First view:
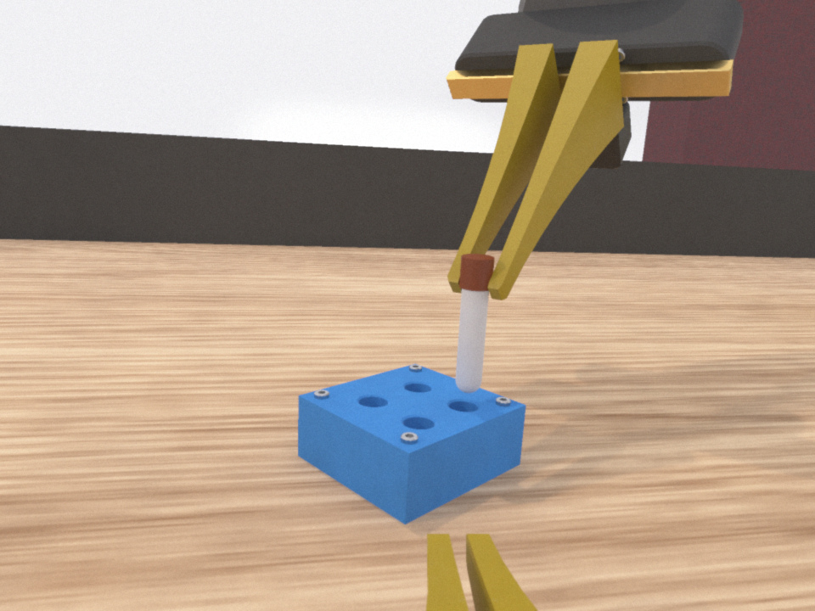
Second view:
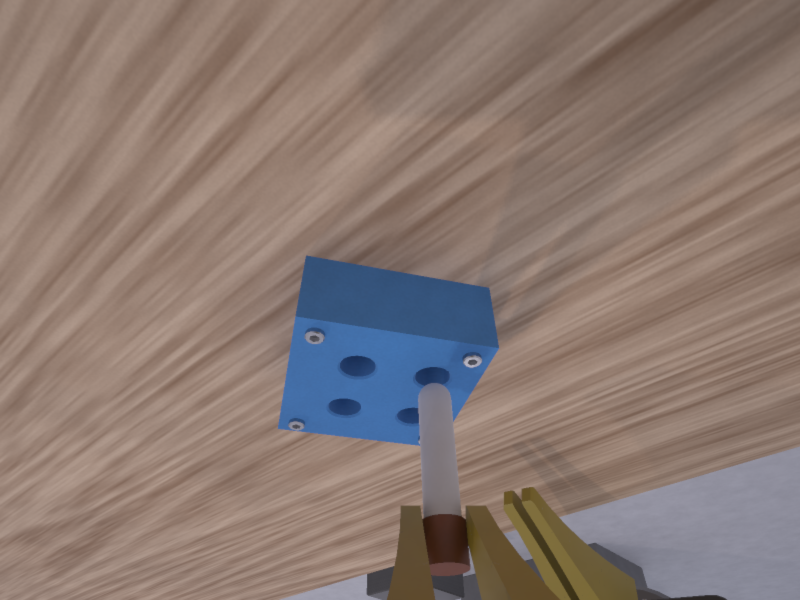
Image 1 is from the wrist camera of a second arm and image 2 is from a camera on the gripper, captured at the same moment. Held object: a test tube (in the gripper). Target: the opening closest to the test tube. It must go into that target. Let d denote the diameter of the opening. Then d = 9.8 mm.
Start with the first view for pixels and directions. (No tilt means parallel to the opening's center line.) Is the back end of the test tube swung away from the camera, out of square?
No
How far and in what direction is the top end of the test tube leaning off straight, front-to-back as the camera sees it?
2.1° toward the camera
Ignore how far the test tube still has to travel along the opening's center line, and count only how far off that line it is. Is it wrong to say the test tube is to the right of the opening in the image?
No
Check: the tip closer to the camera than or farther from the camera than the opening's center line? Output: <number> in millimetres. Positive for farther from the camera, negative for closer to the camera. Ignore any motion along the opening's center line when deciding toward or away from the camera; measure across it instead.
2
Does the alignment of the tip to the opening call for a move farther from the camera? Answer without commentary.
no
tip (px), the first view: (467, 391)
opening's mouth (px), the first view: (463, 405)
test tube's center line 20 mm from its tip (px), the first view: (472, 334)
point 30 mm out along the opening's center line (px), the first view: (470, 317)
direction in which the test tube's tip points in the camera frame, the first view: [-0.04, 0.96, 0.26]
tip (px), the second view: (433, 385)
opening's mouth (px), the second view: (432, 378)
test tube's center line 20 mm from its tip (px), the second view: (438, 455)
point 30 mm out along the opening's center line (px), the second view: (438, 482)
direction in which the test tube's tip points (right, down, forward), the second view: [-0.01, -0.76, 0.65]
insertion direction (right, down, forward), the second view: [0.00, -0.73, 0.68]
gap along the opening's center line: 4 mm
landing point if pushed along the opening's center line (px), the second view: (432, 373)
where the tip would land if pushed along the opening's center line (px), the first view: (466, 403)
